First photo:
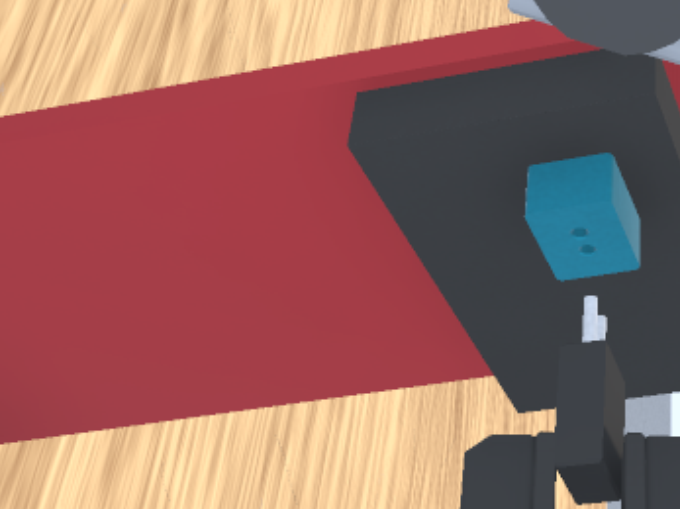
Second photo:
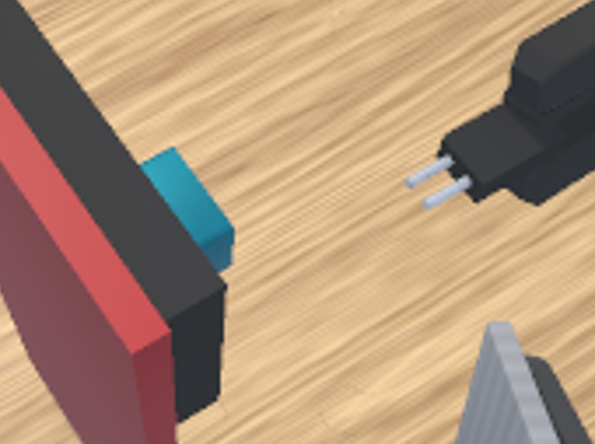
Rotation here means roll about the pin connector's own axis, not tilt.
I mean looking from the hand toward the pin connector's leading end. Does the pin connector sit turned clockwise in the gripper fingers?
no

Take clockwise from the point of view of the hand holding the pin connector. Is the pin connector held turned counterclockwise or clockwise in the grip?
counterclockwise

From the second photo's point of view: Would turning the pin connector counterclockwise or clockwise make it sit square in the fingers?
counterclockwise
